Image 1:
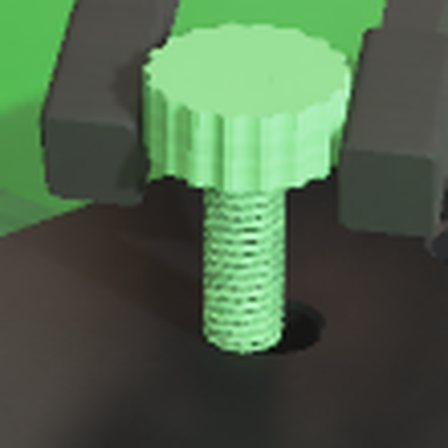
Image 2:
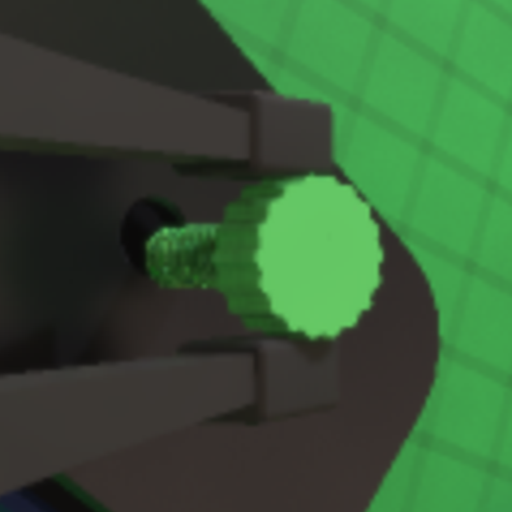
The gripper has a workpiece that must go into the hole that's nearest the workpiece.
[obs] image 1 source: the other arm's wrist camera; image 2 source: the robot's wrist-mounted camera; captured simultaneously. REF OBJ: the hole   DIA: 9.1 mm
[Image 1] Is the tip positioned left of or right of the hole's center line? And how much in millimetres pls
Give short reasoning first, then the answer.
Tip at (242, 332), hole at (274, 325)
Gap along the axis ≈ 0.2 mm
Pushed straight in, it lands at (242, 333)
Its miss has a component of 31.5 px left
Scale that way ≈ 10.2 px/mm
Offset = 31.5 / 10.2 = 3.1 mm
Answer: 3.1 mm left
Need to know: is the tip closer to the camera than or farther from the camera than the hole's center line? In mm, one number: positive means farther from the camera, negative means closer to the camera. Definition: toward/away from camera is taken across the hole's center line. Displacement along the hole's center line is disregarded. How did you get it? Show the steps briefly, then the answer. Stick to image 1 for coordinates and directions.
Image 1: tip at (242, 332), hole at (274, 325)
Image 2: tip at (170, 257), hole at (154, 236)
Let g be the gap along the axis, d the offset away from image 1's camera, and s the offset to the right in image 1
s ≈ -3.1 mm
In image 1 it looks -0.8 mm out along the axis: 0.85 g + 0.53 d = -0.8
In image 2 it looks 1.8 mm out along the axis: 0.58 g - 0.81 d - 0.1 s = 1.8
Solving: g = 0.1 mm, d = -1.7 mm
Answer: -1.7
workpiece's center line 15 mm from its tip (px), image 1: (244, 198)
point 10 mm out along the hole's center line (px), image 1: (276, 237)
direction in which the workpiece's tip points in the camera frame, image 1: [-0.01, 0.82, 0.57]
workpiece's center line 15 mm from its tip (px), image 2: (246, 257)
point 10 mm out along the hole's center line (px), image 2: (204, 234)
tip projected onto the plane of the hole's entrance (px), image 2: (169, 257)
